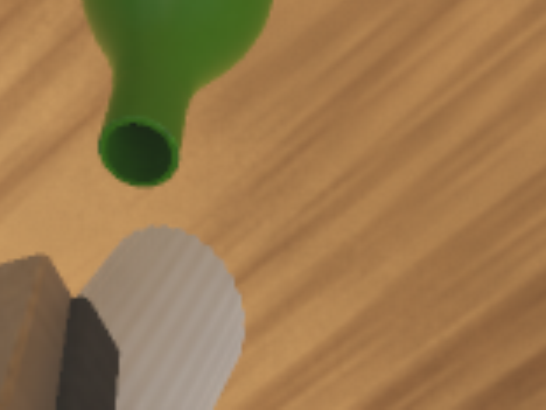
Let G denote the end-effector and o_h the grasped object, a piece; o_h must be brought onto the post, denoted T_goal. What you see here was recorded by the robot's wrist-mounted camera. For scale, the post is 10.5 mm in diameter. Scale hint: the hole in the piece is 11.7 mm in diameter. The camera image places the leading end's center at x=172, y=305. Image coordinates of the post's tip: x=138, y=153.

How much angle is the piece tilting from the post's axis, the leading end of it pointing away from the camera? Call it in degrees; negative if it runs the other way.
14

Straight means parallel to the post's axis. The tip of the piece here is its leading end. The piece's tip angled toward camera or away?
away

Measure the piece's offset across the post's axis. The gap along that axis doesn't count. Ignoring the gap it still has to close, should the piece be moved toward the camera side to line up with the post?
No

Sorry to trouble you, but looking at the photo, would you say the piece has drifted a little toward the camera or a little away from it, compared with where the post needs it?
toward

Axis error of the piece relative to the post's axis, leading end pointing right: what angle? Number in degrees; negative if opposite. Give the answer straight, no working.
16

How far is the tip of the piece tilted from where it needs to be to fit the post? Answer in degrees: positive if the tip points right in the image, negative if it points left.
+16°

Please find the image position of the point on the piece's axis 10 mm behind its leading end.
x=135, y=363

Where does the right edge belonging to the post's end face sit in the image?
x=178, y=163

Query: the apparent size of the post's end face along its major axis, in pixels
84 px

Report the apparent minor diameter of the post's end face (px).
69 px

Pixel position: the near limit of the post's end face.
x=144, y=118

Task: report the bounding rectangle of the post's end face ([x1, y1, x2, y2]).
[97, 116, 178, 188]

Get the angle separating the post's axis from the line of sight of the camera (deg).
42 degrees

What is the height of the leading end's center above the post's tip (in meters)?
0.0238 m

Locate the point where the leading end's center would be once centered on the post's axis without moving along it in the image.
x=102, y=319

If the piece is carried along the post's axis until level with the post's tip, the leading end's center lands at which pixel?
x=196, y=138
